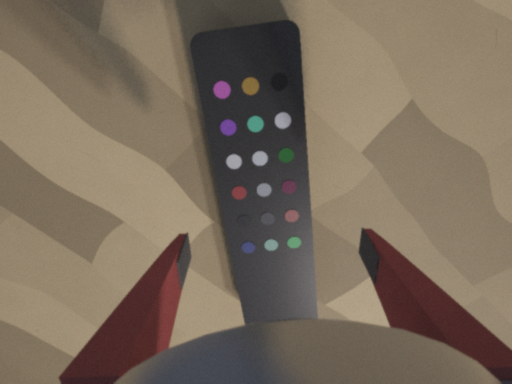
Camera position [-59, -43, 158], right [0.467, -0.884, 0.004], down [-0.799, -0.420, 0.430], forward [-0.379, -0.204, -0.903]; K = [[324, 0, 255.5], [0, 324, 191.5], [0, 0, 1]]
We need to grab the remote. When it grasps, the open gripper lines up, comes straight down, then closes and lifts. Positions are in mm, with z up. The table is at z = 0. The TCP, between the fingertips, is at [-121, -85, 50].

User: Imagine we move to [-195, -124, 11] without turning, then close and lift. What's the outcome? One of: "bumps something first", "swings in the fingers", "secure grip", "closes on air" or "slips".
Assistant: secure grip

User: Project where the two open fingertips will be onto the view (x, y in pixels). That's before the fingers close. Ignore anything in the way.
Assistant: [213, 320] and [323, 318]

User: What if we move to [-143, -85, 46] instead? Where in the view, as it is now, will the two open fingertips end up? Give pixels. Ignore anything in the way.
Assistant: [172, 276] and [328, 271]

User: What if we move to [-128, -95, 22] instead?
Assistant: [213, 230] and [351, 226]

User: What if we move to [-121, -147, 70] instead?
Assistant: [329, 337] and [507, 332]
